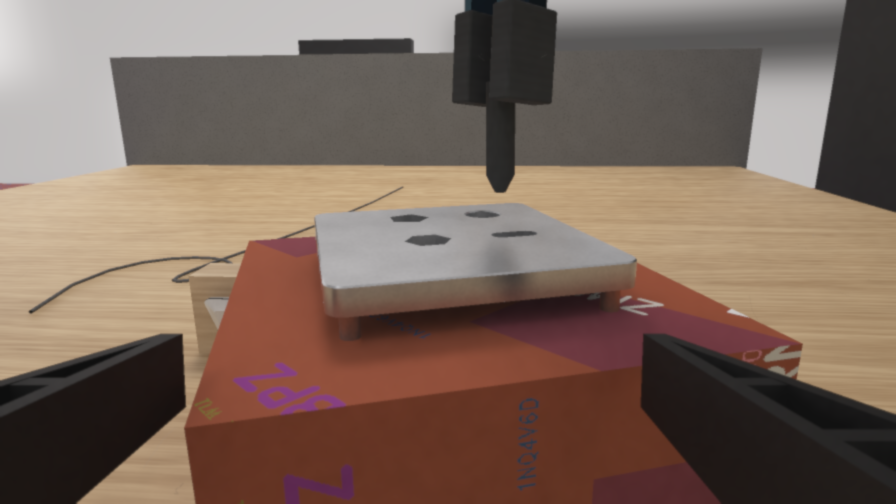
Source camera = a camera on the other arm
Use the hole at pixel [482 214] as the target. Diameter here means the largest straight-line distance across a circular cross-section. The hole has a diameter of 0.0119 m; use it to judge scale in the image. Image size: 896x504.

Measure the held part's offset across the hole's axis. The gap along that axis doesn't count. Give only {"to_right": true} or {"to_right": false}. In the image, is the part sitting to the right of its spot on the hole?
{"to_right": true}
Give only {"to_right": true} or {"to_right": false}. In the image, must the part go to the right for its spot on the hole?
{"to_right": false}
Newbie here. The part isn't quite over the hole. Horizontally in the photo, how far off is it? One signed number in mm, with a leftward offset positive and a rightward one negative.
-5.7 mm
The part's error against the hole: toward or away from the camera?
Toward
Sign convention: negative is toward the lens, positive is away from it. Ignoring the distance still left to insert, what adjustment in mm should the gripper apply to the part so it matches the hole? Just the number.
9.9
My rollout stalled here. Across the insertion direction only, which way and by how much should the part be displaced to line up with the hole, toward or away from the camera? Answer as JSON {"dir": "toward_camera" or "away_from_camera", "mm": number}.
{"dir": "away_from_camera", "mm": 9.9}
